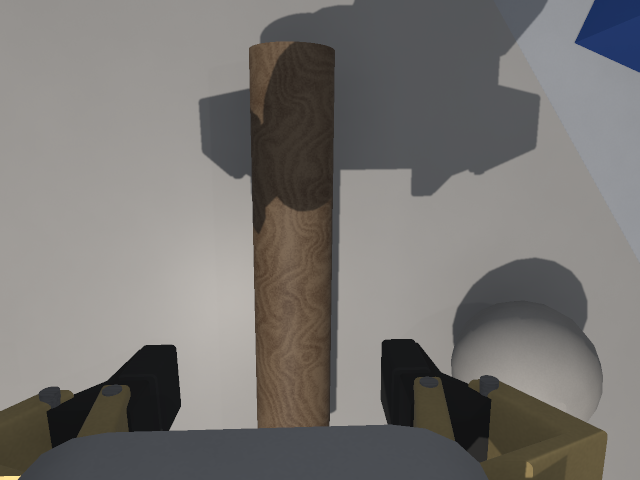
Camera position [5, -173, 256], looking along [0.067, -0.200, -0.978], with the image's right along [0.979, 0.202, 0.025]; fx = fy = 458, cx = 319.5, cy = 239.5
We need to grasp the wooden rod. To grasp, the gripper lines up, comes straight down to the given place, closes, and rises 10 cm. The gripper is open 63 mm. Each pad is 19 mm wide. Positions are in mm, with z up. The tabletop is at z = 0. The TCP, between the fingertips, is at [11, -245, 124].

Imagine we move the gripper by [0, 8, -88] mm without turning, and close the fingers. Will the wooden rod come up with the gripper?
No

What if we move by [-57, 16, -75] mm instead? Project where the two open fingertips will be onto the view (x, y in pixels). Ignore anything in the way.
[105, 242] and [243, 239]

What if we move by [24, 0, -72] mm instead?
[272, 308] and [406, 305]

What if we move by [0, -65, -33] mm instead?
[178, 479] and [332, 474]

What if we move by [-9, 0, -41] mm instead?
[183, 320] and [342, 317]

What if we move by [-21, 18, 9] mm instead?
[104, 322] and [326, 317]

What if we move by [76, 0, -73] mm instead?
[380, 327] and [511, 324]

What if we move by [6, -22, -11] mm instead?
[195, 418] and [377, 413]

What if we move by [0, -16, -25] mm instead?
[191, 380] and [360, 376]
